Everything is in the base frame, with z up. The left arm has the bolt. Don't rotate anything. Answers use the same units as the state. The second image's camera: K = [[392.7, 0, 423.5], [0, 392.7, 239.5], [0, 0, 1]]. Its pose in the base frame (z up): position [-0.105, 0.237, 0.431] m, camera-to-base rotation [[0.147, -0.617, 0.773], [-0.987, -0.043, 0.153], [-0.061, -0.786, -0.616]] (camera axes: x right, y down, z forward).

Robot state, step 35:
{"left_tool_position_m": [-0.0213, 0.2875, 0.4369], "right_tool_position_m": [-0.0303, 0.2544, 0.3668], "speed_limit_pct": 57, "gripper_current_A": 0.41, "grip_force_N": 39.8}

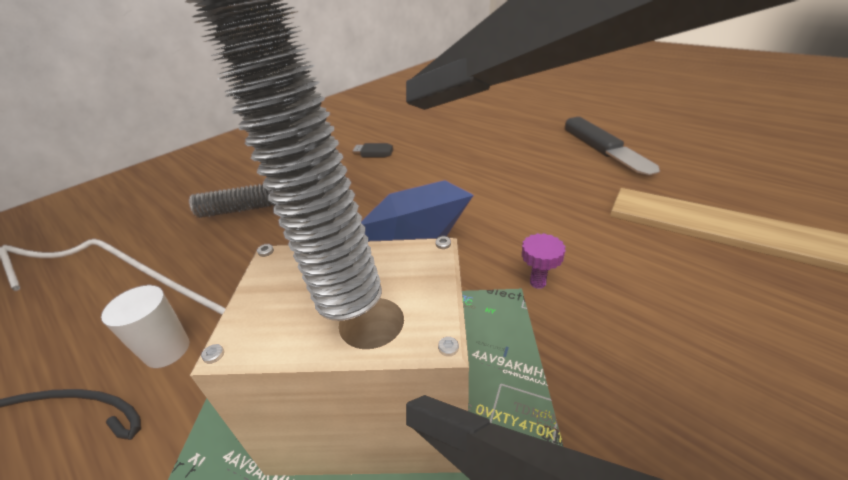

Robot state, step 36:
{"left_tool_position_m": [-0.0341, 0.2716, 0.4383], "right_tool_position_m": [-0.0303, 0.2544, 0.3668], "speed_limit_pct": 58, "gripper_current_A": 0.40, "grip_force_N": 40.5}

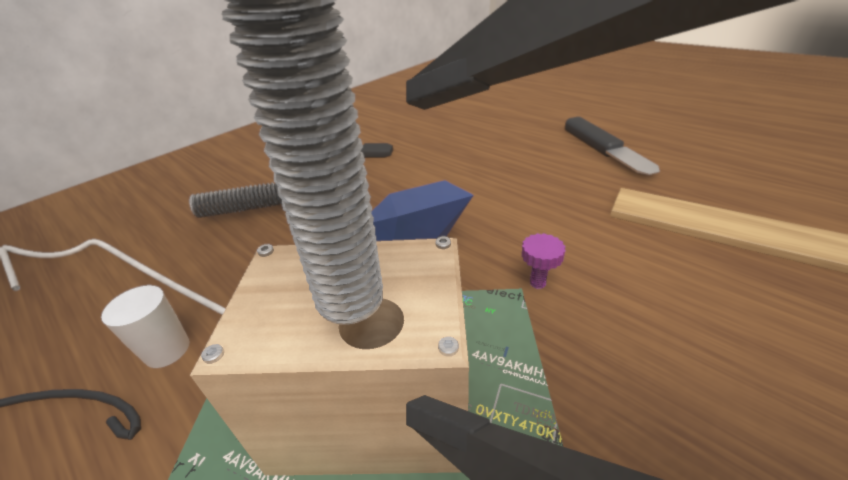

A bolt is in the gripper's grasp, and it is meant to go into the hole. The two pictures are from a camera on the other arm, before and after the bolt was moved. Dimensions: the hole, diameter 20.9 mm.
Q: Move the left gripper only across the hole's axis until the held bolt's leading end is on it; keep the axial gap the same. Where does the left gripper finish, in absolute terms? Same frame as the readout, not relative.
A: [-0.0304, 0.2683, 0.4383]
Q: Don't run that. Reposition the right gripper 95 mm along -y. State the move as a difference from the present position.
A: [0.0000, -0.0950, 0.0000]
